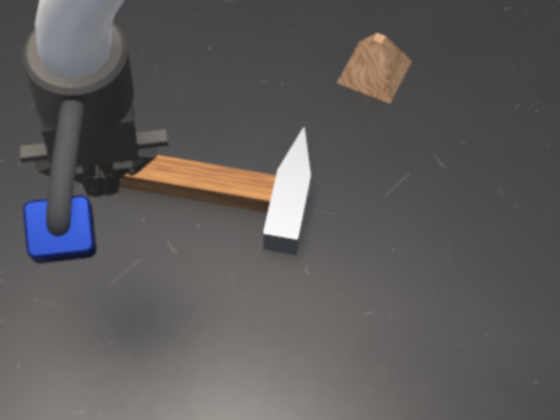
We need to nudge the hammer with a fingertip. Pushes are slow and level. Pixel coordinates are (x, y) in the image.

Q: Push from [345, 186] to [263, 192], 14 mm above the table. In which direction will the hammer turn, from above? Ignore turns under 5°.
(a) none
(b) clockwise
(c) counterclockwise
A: c
